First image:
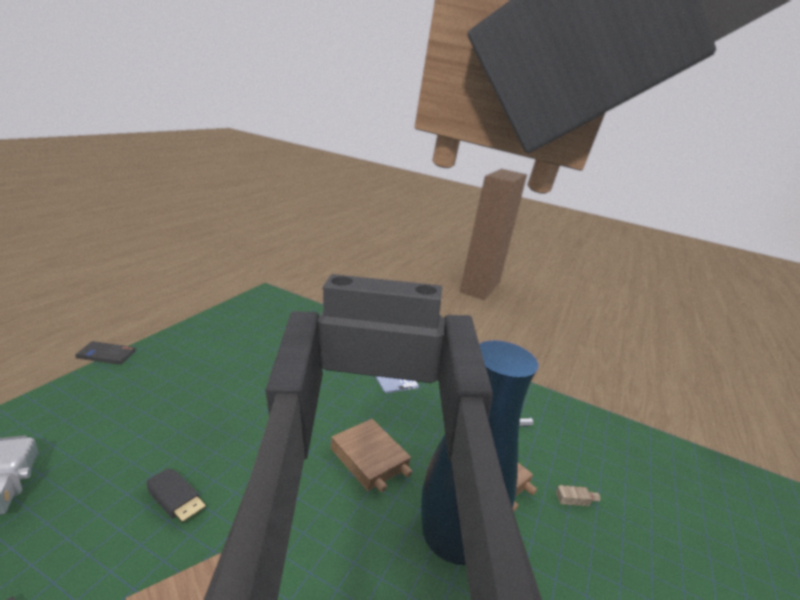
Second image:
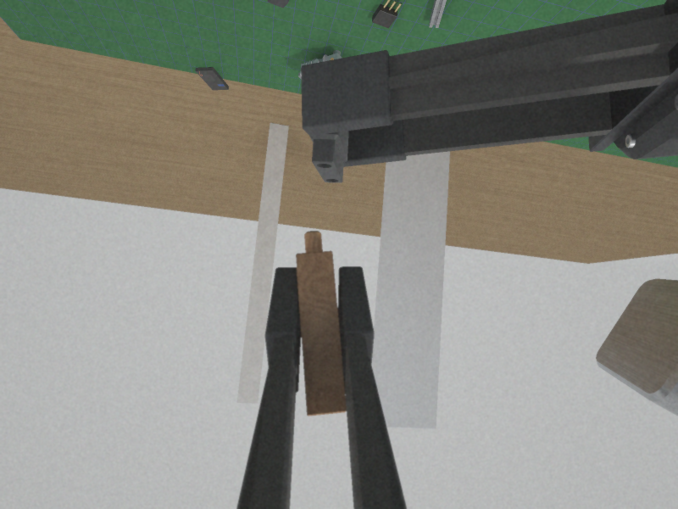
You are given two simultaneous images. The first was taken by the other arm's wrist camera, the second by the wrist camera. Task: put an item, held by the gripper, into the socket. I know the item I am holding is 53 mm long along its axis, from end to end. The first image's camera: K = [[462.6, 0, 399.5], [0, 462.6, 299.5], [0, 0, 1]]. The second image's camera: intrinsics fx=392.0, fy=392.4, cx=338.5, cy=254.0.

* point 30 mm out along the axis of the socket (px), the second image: (324, 247)
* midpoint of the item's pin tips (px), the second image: (313, 240)
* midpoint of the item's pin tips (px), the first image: (489, 177)
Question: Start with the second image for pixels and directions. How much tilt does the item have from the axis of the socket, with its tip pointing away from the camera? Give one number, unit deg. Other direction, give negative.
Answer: 8
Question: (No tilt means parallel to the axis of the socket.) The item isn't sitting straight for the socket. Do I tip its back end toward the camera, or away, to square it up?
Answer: Away
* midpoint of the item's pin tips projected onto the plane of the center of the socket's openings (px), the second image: (318, 155)
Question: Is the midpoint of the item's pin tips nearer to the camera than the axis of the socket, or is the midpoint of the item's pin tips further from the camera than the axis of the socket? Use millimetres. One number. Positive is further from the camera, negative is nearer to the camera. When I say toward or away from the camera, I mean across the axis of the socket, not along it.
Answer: -23
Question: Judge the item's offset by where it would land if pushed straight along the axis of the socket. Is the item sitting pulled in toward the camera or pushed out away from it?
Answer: Pulled in toward the camera, 23 mm.
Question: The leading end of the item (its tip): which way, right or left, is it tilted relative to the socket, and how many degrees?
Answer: Left, 8°
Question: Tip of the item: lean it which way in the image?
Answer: Right
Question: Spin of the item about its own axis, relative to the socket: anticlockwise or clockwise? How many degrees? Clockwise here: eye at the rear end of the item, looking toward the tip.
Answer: 10 degrees clockwise
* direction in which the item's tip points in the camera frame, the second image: [-0.09, -0.98, 0.19]
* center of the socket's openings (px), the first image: (383, 285)
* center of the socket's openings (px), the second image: (328, 173)
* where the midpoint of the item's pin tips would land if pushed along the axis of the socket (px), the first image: (473, 294)
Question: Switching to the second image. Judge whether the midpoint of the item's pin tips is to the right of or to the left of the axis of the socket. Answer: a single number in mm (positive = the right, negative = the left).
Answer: -4
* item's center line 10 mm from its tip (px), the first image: (502, 132)
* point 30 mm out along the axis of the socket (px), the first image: (388, 167)
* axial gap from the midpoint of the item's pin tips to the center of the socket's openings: 30 mm
